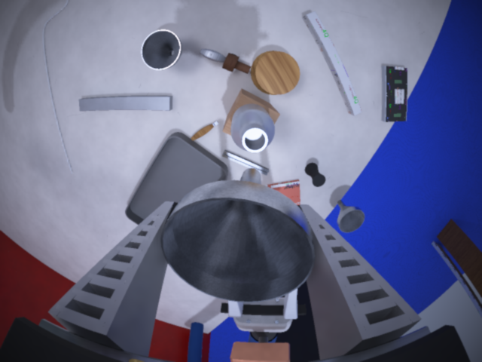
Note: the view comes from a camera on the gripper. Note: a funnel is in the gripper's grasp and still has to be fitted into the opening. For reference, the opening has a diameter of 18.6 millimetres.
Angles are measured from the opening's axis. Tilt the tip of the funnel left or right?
Left
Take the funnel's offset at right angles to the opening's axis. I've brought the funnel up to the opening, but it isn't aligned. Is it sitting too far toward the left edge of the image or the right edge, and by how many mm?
The left edge, 6.3 mm
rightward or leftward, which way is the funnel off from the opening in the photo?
leftward
